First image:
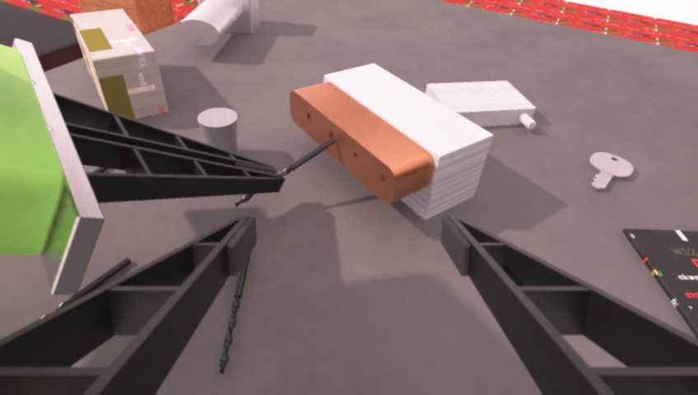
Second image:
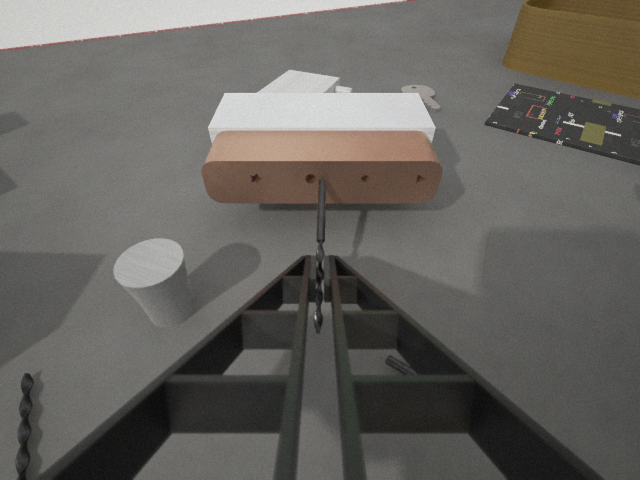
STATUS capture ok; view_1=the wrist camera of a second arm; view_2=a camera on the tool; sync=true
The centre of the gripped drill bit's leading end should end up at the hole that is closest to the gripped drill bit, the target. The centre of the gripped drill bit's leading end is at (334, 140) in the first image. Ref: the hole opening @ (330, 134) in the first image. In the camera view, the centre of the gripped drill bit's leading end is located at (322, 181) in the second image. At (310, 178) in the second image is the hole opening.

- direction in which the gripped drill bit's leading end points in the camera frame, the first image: [0.80, -0.56, 0.21]
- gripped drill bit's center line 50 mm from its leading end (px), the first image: (249, 196)
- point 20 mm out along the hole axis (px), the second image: (309, 211)
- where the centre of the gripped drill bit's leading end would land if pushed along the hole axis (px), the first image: (335, 139)
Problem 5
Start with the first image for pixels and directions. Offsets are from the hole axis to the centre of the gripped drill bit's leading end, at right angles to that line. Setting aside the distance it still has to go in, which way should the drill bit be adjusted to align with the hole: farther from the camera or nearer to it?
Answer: Farther
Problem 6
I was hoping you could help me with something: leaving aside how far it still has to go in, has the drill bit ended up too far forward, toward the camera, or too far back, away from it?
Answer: forward
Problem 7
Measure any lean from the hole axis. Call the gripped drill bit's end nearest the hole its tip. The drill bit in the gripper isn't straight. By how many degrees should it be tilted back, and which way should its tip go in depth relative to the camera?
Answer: 13.8°, tip away from the camera
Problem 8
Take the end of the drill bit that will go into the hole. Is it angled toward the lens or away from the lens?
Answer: Toward the lens
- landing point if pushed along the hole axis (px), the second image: (322, 179)
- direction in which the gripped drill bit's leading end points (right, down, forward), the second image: [0.03, -0.90, 0.43]
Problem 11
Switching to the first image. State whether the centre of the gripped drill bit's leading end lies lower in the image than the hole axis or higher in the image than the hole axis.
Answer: lower
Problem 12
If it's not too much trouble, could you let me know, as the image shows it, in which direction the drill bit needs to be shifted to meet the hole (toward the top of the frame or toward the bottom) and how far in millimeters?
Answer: Toward the top of the frame, 3 mm
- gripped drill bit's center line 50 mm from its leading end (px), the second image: (318, 308)
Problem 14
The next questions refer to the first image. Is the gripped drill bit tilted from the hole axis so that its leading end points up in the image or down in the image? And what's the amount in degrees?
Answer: up, 14.9 deg
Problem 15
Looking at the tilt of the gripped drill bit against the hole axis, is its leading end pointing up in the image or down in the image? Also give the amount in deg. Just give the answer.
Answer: up, 14.9 deg
